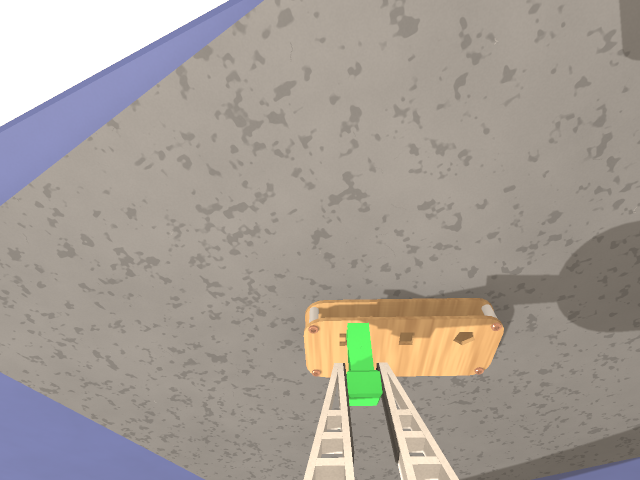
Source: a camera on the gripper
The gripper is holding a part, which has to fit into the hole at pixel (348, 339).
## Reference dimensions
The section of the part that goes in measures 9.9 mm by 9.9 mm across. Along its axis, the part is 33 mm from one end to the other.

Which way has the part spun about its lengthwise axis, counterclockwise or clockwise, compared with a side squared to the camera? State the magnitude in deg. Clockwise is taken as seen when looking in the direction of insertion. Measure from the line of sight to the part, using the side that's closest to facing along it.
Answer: Clockwise, 7°
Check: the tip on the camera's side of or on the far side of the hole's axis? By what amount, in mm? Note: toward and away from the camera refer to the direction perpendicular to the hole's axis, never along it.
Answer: Camera's side, 19.7 mm
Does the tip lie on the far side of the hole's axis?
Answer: No
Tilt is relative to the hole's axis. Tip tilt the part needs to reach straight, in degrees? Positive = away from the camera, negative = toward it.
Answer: +14°
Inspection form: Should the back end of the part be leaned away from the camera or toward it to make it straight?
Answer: The back end should be leaned 14° toward the camera.
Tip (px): (357, 327)
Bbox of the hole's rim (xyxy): [339, 333, 358, 345]
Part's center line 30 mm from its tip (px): (363, 393)
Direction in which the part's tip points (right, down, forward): [-0.02, -0.75, 0.66]
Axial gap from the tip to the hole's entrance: 9.5 mm
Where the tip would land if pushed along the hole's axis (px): (355, 313)
